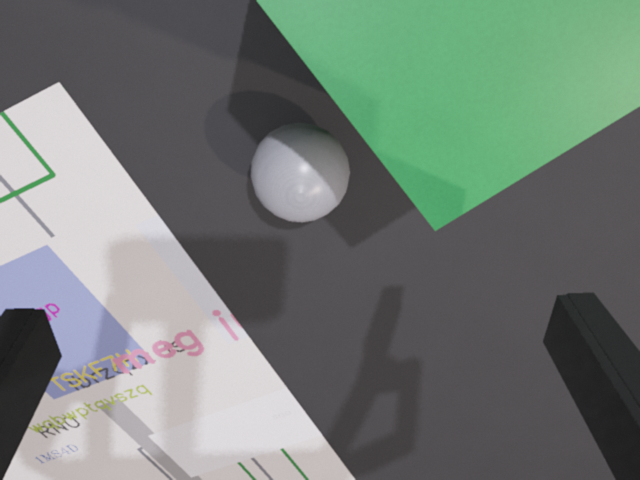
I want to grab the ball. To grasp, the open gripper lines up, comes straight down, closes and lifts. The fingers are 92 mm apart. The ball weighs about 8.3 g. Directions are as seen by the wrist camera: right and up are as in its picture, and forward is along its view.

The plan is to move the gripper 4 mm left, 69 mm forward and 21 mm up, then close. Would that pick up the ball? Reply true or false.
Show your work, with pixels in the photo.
Open fingertips: [148, 226] and [443, 220]
Their height above the table: 19 mm
Way in: clear.
The fingers overlap it by 7 mm from their tips.
They meet a corner or a slope.
That's too steep for friction to hold.
Answer: false
